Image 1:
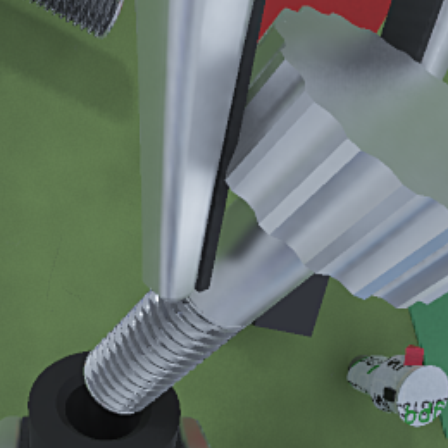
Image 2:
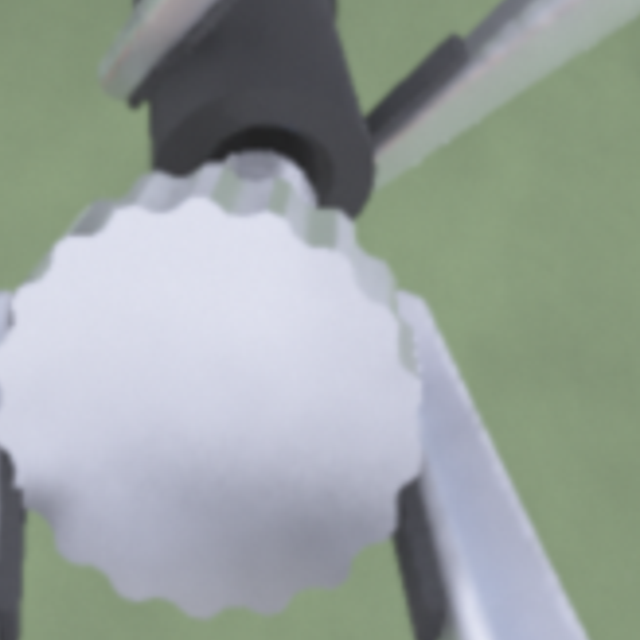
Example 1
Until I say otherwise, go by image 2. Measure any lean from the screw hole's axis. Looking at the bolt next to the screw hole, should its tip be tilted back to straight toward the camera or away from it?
Its tip should be tilted back toward the camera.
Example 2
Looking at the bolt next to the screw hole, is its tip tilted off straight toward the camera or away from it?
Its tip is tilted off away from the camera.
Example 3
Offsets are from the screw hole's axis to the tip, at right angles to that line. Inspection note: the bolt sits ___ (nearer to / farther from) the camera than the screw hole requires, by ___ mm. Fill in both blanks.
Nearer to, 2 mm
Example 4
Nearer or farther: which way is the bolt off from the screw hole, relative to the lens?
Nearer
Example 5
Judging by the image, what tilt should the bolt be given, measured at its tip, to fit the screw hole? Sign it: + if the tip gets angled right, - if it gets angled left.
-6°
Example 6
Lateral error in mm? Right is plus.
-1 mm
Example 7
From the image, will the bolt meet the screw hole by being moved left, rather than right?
No
